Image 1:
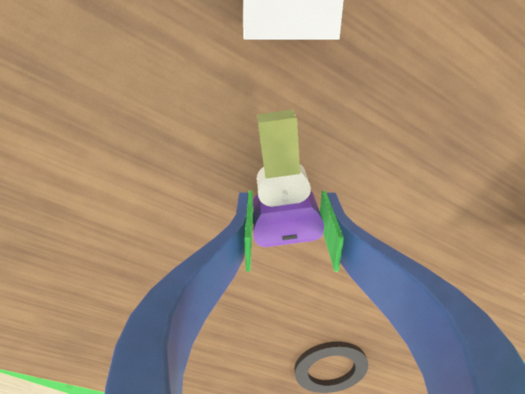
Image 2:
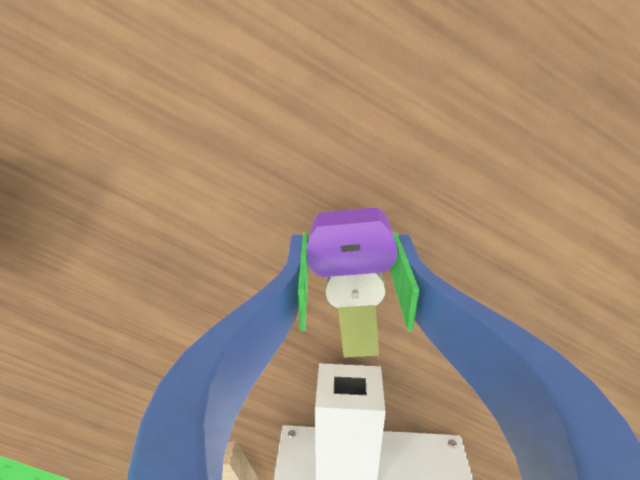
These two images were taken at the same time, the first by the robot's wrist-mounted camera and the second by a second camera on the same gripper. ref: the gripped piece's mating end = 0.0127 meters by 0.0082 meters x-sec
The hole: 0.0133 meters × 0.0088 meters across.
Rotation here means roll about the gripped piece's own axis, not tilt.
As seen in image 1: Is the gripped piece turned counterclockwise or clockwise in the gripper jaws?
Counterclockwise
